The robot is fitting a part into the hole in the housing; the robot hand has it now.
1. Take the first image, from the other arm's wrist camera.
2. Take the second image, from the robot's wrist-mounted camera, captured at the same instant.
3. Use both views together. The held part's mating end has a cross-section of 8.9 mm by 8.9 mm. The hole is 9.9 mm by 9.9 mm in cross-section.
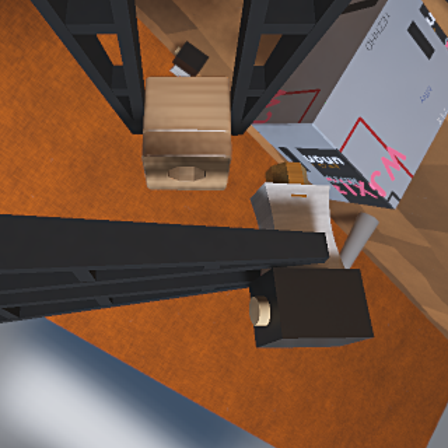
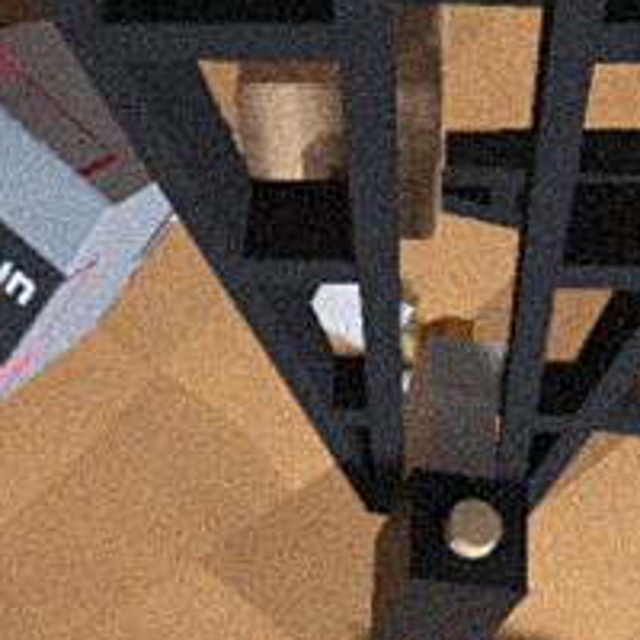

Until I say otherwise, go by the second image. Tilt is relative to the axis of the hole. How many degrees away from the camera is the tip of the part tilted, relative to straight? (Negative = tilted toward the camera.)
-4°
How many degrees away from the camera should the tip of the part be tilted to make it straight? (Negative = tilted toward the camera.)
4°
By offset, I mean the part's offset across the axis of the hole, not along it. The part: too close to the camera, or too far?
Too far
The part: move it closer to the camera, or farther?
Closer
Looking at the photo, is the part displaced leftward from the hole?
No
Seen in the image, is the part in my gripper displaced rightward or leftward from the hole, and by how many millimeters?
Rightward, 15 mm
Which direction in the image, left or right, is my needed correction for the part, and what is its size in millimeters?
Left, 15 mm
